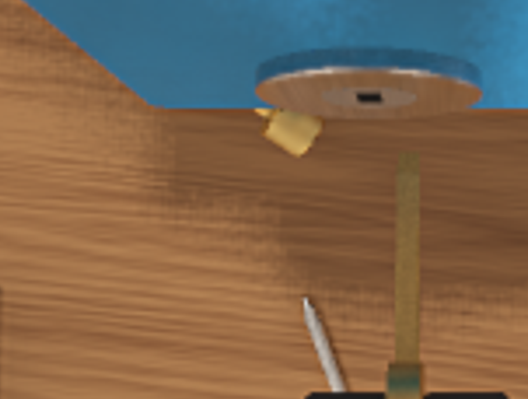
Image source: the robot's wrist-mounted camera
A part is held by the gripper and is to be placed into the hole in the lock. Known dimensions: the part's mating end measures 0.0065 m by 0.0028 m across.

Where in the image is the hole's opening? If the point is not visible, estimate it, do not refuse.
(369, 97)
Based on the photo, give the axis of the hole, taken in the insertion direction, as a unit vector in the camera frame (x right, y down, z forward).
[0.00, -0.95, 0.30]
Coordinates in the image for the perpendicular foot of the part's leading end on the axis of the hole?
(368, 151)
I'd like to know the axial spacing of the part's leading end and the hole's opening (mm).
7.1 mm
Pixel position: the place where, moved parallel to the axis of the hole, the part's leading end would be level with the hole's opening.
(409, 100)
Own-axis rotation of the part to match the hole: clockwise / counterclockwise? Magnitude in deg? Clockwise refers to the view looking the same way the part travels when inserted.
Unclear from this view: probably between 29.0° clockwise and 4.0° counterclockwise. A closer look or another angle would help.
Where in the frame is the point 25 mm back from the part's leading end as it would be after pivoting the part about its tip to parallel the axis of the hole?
(407, 355)
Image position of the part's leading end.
(409, 153)
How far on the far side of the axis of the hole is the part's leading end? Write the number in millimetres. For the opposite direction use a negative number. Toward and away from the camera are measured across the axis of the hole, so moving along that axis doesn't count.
1.2
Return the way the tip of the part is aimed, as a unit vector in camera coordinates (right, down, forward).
[0.00, -0.95, 0.30]
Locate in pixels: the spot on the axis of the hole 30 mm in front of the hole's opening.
(364, 337)
